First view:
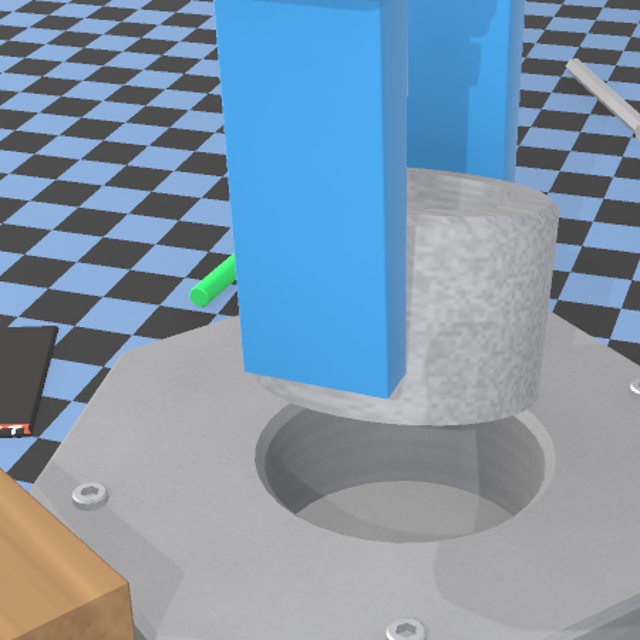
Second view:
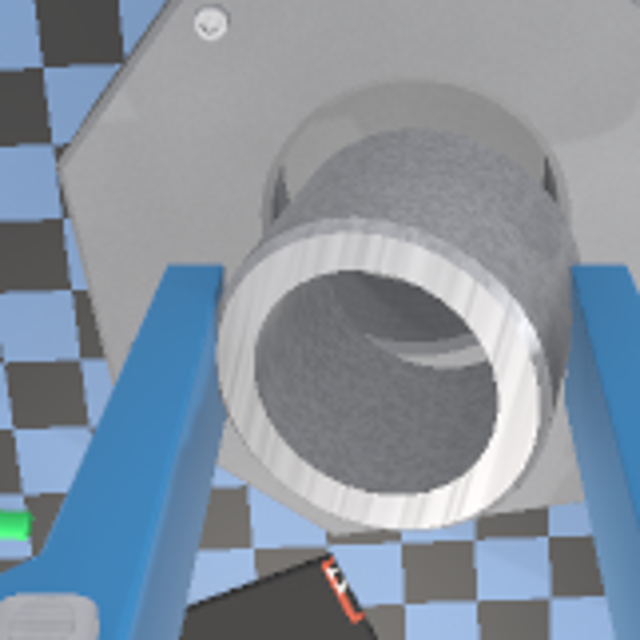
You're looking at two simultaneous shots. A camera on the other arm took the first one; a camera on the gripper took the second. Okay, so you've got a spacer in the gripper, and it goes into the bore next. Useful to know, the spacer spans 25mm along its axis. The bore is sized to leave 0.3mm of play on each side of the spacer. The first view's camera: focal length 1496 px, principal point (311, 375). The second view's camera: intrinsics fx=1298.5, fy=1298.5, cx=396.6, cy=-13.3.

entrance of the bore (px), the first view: (404, 451)
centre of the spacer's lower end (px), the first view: (395, 378)
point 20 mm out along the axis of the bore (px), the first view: (405, 320)
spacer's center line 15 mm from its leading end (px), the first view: (404, 264)
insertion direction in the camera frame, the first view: [0.03, 0.86, 0.52]
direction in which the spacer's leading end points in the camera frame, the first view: [-0.07, 0.95, 0.29]
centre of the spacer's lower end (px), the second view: (430, 271)
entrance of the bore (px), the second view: (415, 220)
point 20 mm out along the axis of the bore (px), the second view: (418, 299)
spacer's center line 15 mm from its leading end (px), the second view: (397, 336)
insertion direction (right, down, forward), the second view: [0.00, -0.28, 0.96]
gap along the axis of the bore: 0.0121 m
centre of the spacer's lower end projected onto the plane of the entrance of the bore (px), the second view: (427, 225)
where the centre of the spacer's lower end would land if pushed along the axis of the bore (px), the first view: (395, 456)
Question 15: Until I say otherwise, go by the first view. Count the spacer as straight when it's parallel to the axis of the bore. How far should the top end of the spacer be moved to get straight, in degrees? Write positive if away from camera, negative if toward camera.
-14.5°
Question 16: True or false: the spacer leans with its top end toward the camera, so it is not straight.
False
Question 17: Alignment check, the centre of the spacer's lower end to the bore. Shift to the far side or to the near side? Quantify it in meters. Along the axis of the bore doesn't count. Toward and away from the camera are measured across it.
far side, 0.0012 m
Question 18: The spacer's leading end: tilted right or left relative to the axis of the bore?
left
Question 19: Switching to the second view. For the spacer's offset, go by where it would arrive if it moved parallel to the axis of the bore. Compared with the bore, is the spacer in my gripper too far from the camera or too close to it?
It's too far from the camera.
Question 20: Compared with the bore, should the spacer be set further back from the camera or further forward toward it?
Further forward
